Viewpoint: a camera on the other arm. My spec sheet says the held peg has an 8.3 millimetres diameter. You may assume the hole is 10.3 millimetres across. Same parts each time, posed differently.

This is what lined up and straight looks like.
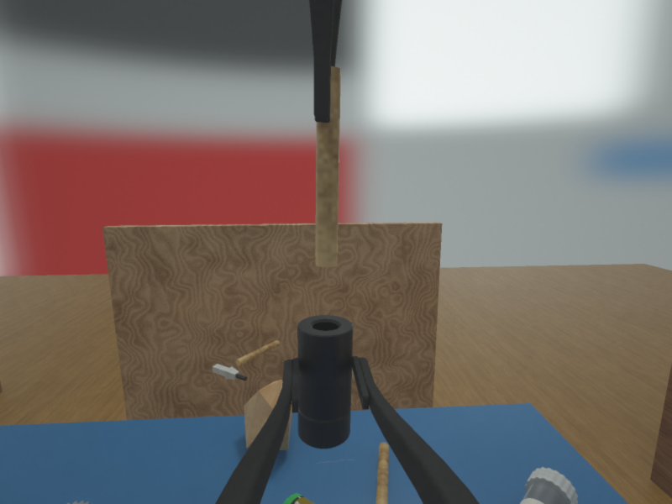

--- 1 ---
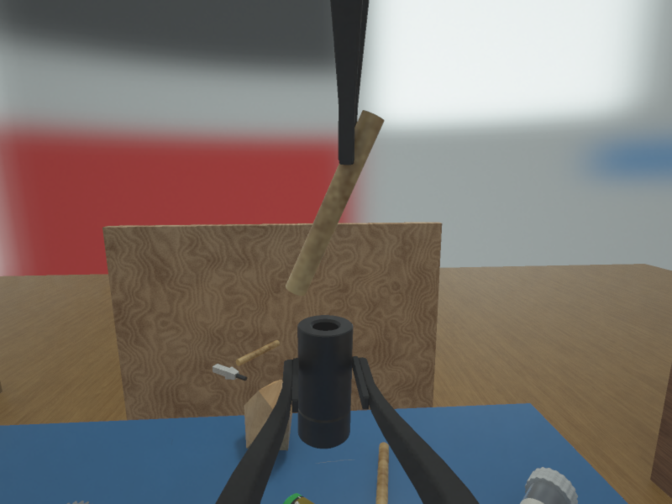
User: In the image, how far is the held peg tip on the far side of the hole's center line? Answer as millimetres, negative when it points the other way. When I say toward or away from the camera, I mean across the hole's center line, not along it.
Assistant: -0.6

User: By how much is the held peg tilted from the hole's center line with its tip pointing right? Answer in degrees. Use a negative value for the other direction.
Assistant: -23

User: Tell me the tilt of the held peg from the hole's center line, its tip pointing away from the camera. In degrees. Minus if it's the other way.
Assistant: 4
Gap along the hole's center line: 14.2 mm

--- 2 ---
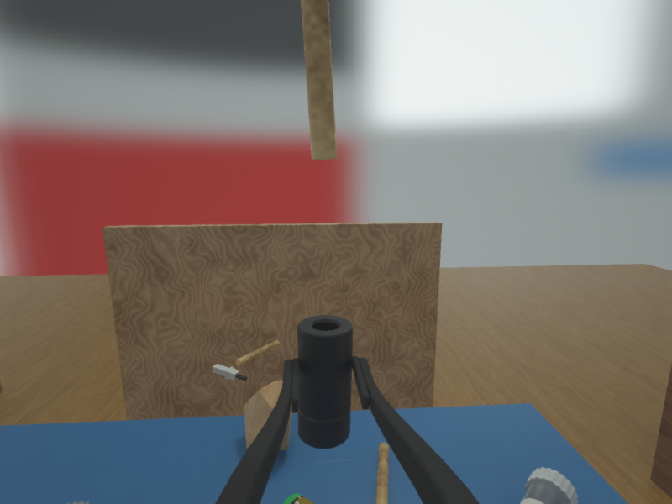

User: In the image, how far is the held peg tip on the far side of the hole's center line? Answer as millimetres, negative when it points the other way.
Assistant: -12.4

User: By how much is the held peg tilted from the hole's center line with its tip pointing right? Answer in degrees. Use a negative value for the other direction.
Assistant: 4

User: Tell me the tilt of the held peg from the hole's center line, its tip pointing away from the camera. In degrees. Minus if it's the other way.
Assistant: 0
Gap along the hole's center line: 62.3 mm

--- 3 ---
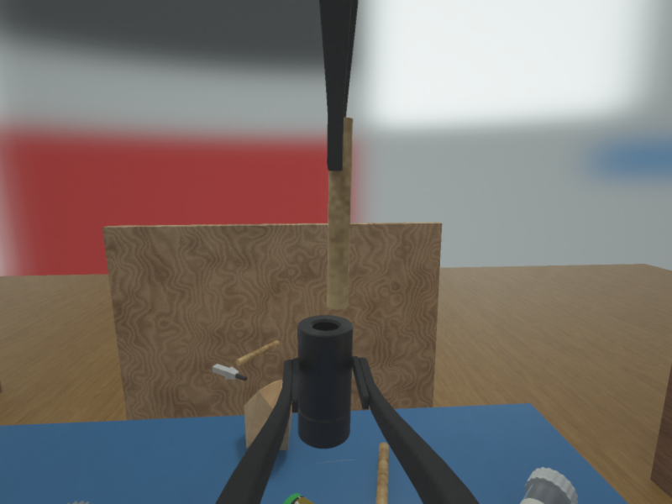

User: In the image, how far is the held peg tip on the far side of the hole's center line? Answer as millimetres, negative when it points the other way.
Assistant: -0.4

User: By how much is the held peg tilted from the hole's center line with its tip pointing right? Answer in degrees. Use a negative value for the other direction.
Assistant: 0

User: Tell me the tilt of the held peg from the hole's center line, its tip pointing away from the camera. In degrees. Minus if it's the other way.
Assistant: 0
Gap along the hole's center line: 7.9 mm

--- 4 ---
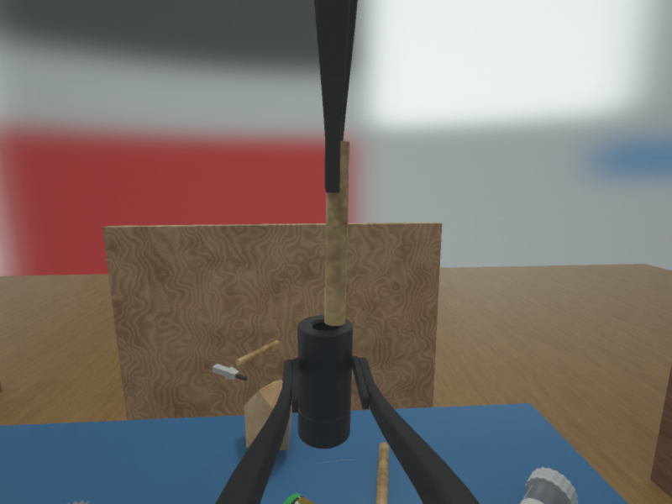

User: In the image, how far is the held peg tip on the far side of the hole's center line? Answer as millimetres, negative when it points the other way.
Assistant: 1.8

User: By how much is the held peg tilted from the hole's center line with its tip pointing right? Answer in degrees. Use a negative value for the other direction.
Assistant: 0

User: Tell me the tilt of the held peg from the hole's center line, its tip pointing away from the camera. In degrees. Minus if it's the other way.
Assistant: -1
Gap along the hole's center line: 0.4 mm

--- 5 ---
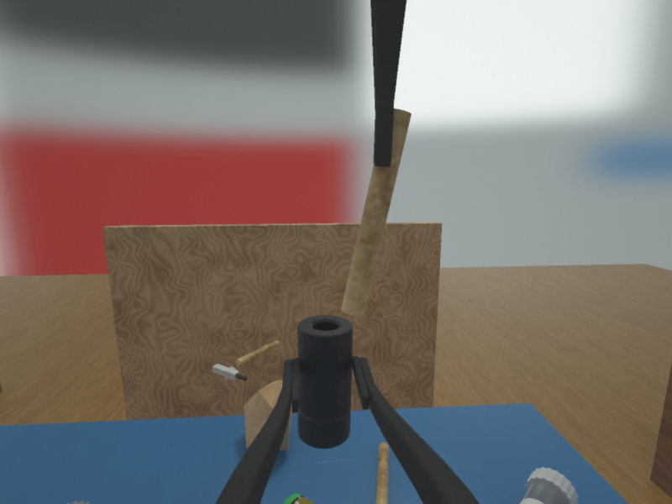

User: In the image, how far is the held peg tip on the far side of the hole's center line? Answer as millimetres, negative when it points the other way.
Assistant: -11.4

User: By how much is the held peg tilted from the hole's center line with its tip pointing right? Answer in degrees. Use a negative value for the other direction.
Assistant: -11

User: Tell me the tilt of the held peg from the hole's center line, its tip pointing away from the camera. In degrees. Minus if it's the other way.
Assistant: 0
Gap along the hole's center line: 9.8 mm

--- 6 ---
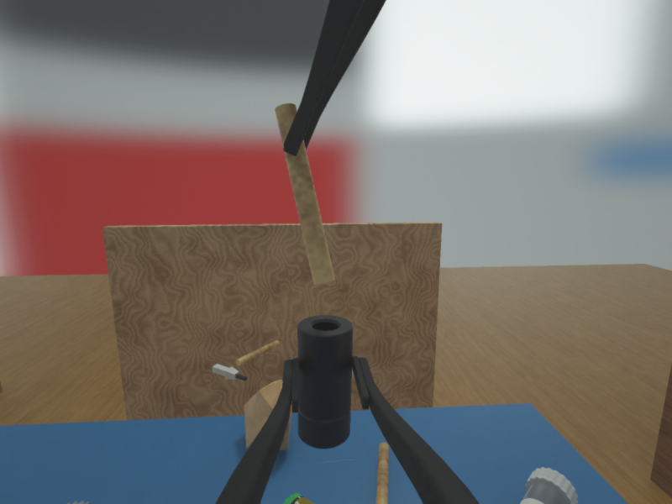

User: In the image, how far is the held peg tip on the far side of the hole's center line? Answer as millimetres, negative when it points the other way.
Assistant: 1.6

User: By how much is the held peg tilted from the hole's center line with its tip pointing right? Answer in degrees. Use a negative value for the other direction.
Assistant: 13

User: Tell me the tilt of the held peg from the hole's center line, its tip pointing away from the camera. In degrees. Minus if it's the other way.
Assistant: -11
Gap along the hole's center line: 16.8 mm

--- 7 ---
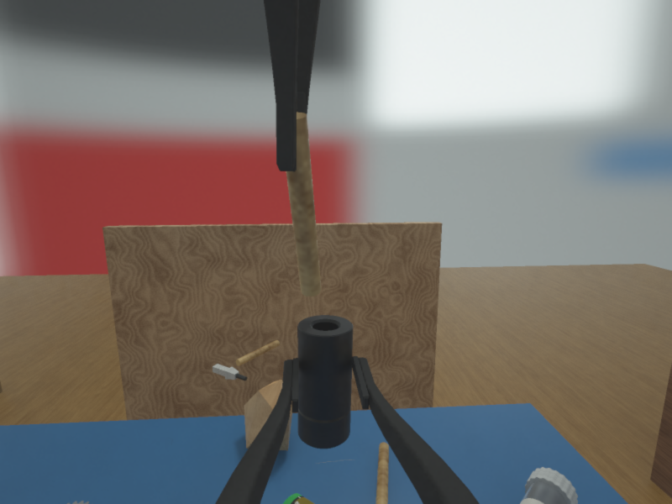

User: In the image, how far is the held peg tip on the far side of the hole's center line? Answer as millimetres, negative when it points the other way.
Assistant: 8.6

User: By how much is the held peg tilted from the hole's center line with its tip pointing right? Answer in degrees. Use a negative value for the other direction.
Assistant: 4

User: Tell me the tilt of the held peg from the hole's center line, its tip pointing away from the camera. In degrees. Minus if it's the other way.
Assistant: 24
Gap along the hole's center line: 11.5 mm
